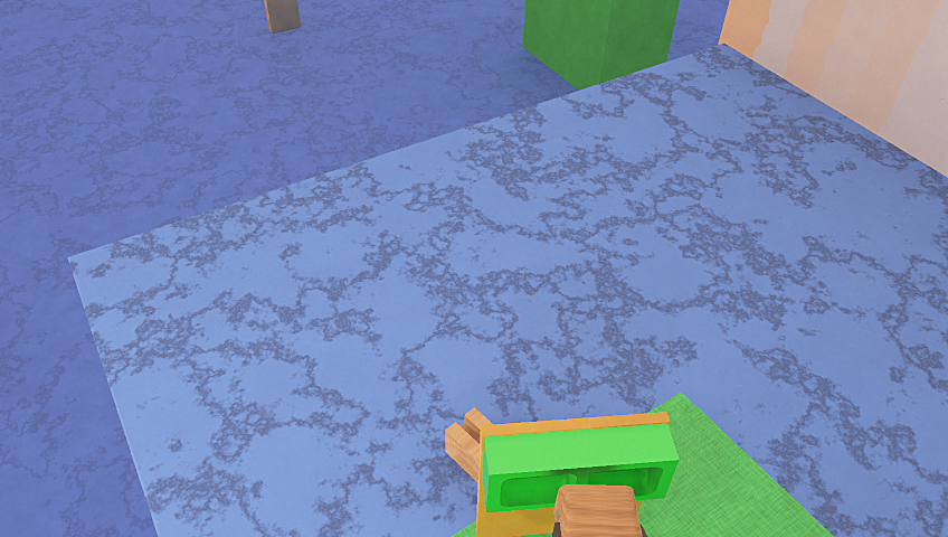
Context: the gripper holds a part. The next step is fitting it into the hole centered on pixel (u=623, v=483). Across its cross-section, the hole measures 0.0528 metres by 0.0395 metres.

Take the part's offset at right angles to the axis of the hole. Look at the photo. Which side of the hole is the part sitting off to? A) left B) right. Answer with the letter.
A

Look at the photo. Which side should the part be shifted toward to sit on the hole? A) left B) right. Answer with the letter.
B

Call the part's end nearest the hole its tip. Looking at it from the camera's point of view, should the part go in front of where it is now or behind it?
behind

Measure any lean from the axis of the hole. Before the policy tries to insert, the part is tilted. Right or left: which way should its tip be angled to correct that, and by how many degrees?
Left, 4 degrees

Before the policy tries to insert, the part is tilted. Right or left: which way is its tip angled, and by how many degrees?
Right, 4 degrees

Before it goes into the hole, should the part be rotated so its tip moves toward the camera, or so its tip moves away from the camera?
It should be rotated so its tip moves toward the camera.
